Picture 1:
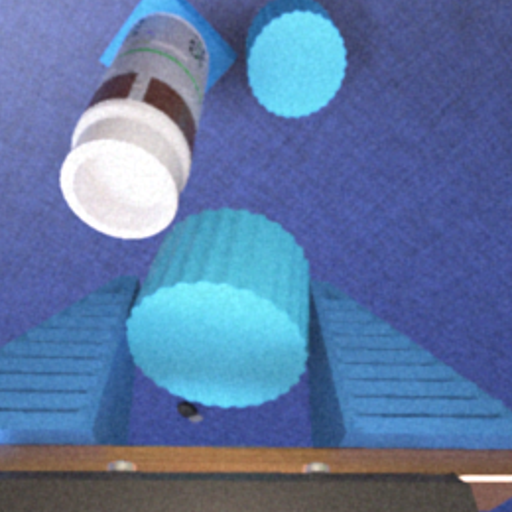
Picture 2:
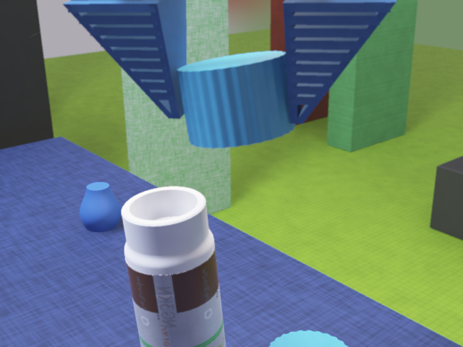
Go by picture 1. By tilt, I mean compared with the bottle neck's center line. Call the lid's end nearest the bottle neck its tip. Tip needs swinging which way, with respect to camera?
Toward the camera.
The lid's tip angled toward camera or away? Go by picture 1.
away
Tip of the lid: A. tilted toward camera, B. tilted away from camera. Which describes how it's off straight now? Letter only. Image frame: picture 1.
B
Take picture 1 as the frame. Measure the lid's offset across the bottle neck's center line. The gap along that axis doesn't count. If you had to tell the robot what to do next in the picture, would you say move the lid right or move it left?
I'd say move it left.
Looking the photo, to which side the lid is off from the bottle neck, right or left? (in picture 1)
Right
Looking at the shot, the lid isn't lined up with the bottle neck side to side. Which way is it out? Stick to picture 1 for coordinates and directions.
Right
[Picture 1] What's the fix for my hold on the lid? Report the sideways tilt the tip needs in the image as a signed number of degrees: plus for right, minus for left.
-7°
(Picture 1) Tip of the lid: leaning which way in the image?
Right
